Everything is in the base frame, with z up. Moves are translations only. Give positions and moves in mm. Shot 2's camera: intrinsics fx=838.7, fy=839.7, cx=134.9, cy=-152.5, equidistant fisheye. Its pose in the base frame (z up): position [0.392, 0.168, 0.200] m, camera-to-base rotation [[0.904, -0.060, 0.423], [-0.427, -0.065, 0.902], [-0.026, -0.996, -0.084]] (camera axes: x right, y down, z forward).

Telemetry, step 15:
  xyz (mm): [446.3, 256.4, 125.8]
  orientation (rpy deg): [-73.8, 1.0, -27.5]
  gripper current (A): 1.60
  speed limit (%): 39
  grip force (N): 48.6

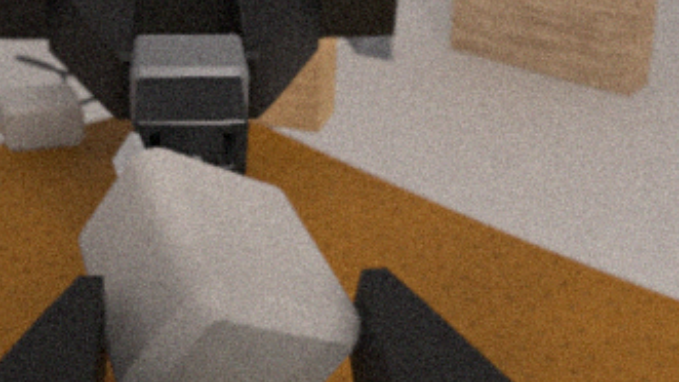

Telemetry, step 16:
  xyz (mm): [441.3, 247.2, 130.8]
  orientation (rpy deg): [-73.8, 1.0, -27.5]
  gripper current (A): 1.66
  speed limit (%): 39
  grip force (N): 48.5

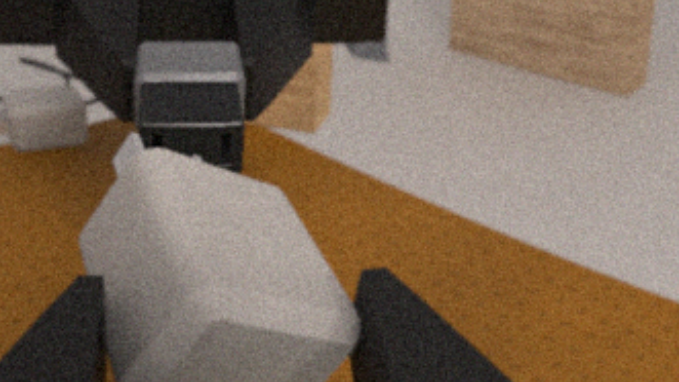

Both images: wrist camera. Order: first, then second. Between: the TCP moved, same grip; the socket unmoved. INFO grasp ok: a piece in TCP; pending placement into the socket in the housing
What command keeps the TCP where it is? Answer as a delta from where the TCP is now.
[0.0, 0.0, 0.0]
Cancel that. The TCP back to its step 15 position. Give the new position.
[446.3, 256.4, 125.8]
